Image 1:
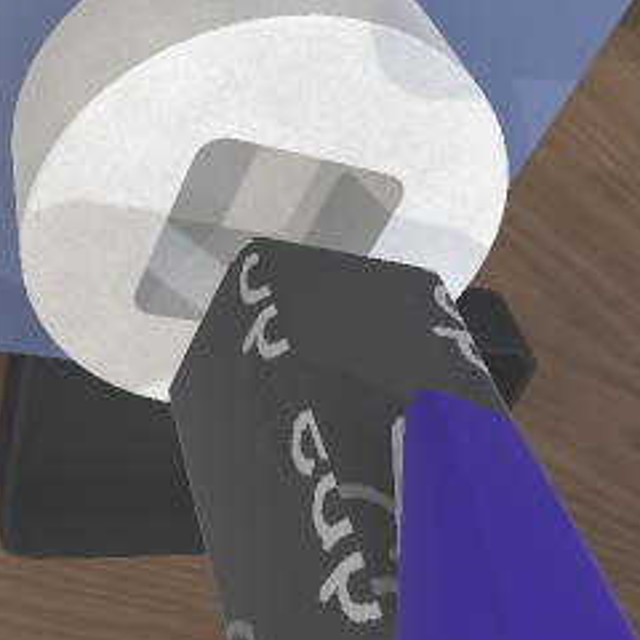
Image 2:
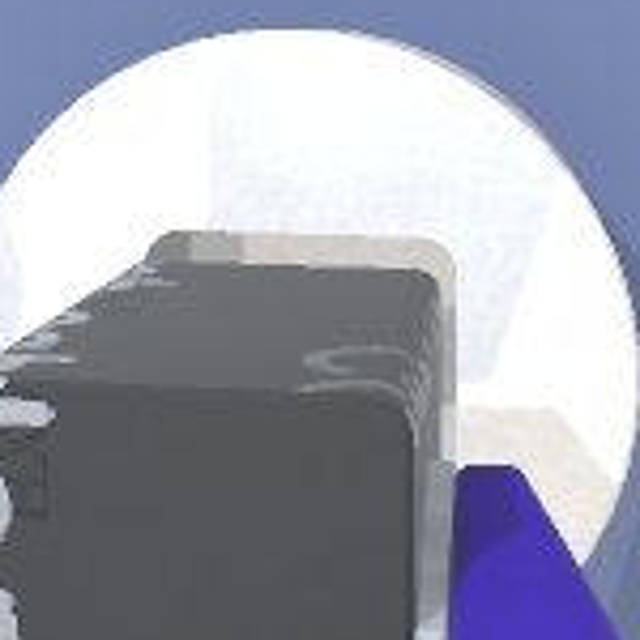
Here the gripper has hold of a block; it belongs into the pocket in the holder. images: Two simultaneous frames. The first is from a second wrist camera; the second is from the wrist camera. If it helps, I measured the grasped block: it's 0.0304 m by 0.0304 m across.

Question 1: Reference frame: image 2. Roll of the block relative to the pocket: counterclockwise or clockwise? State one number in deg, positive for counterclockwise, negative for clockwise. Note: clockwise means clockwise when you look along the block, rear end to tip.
0
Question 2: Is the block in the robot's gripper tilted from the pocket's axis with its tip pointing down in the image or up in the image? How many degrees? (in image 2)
0°
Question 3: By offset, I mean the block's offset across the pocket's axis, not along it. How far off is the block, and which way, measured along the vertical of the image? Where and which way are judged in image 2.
0.8 mm toward the top
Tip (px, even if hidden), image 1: (302, 333)
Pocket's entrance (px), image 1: (267, 245)
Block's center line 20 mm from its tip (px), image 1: (343, 446)
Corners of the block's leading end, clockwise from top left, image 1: (246, 234), (441, 271), (347, 413), (166, 394)
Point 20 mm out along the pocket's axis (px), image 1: (302, 341)
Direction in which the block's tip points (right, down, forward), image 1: [-0.27, -0.74, 0.61]
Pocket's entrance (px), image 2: (299, 389)
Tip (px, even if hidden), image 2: (282, 421)
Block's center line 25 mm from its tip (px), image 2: (242, 494)
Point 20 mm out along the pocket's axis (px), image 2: (274, 435)
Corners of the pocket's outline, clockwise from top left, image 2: (144, 228), (458, 238), (455, 543), (150, 531)
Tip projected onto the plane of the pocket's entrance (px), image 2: (304, 381)
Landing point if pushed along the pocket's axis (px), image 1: (271, 249)
